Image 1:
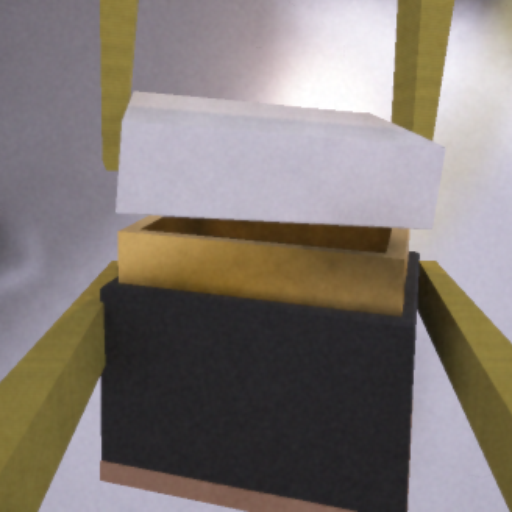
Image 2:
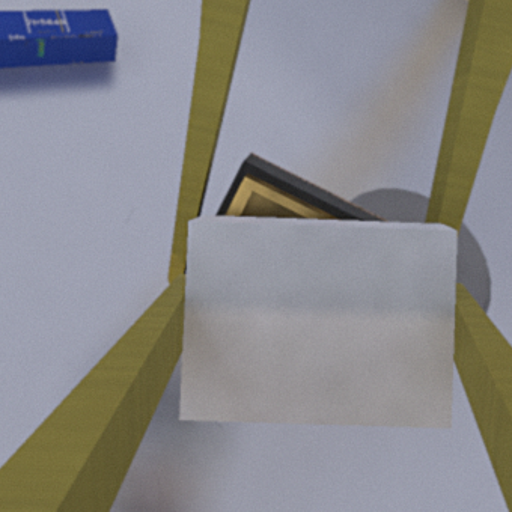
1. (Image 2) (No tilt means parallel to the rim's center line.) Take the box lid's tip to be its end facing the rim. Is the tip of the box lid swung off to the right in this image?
Yes.
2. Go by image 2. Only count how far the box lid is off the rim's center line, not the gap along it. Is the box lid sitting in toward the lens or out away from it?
out
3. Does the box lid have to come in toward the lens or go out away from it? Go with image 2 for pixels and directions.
in
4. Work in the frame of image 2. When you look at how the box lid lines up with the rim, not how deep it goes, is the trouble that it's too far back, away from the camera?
Yes
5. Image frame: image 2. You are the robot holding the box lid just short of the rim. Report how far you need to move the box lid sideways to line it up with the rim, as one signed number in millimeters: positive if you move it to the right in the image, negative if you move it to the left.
-2 mm
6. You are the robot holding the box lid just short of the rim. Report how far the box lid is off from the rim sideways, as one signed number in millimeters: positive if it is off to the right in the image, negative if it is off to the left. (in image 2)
+2 mm
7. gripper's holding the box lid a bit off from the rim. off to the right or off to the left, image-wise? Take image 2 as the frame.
to the right
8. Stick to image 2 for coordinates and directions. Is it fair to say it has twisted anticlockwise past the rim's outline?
Yes
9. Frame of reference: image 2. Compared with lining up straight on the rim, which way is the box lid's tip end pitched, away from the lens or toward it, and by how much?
Away from the lens, 5°
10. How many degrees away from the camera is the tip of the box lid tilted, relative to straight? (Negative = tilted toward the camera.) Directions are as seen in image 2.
5°
